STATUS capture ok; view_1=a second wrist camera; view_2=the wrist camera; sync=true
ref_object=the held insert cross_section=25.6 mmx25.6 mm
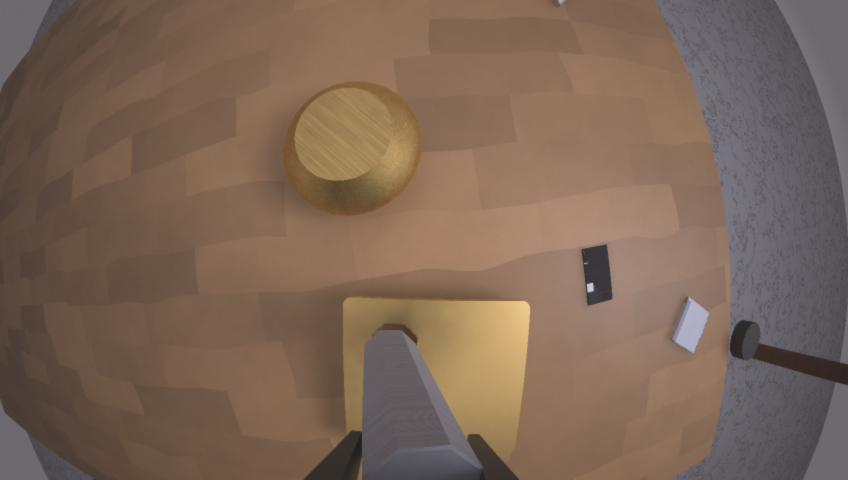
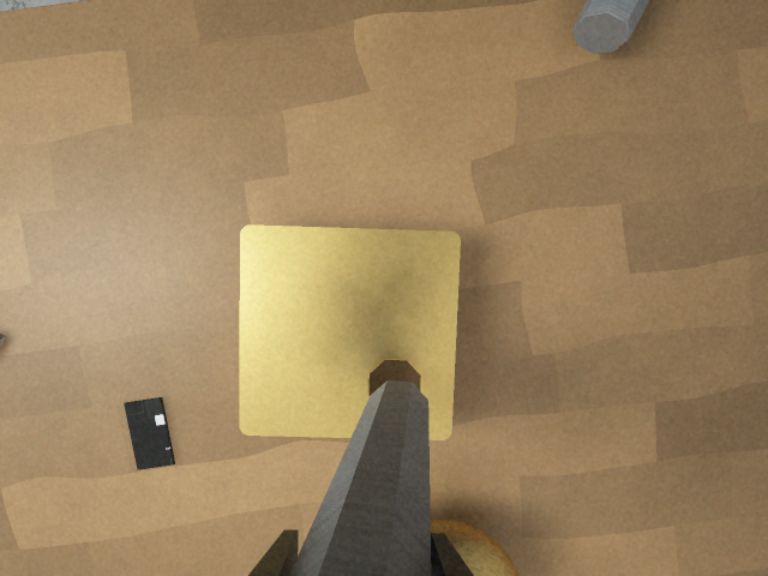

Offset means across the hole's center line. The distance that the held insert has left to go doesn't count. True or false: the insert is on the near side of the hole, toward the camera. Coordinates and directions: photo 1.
True
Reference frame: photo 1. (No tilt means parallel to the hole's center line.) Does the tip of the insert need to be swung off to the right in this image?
Yes.
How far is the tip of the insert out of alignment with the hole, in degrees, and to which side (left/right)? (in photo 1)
9 degrees, left
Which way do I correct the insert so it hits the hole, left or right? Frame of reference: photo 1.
right
